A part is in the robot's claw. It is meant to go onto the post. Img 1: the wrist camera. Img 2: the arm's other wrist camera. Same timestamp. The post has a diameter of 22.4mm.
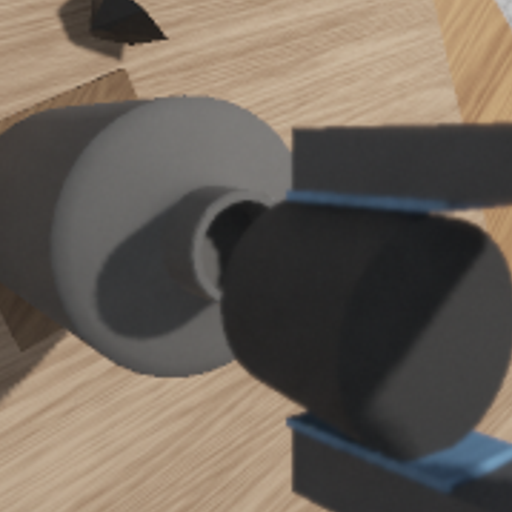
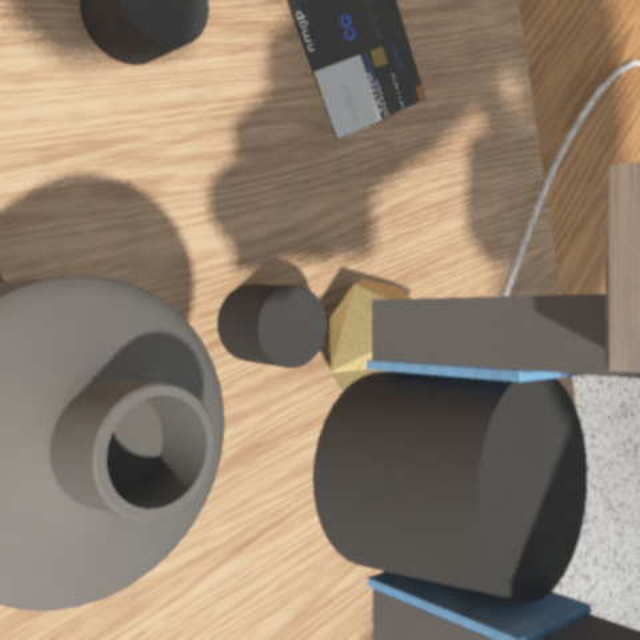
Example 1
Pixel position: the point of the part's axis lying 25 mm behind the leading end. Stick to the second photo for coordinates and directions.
[536, 483]
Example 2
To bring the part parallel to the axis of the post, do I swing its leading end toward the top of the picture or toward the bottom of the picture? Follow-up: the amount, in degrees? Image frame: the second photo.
up, 2°
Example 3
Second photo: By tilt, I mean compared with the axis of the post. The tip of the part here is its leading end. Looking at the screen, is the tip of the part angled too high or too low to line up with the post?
Too low
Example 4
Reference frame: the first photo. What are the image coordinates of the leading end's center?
[307, 290]
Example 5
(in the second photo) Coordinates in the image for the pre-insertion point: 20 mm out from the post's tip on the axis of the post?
[237, 466]
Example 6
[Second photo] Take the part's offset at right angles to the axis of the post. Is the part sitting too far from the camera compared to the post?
Yes
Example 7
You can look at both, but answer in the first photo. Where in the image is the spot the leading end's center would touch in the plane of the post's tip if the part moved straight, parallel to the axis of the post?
[190, 254]
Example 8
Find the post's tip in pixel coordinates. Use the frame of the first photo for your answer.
[245, 249]
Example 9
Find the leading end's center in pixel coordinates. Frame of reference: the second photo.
[380, 467]
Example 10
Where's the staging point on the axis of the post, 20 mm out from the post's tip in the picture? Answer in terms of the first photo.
[305, 264]
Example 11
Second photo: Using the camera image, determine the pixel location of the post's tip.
[159, 451]
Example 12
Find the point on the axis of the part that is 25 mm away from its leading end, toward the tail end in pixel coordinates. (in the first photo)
[433, 337]
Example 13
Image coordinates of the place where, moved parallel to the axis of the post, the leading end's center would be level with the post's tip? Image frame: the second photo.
[217, 441]
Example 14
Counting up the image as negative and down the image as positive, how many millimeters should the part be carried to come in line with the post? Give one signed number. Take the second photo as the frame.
+3.2 mm
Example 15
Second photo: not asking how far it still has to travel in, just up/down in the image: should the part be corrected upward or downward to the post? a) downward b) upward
a
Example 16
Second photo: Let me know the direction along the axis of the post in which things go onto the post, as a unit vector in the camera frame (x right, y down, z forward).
[-0.78, 0.01, 0.62]
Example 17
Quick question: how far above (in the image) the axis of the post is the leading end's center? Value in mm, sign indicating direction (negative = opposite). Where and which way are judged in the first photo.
-3.6
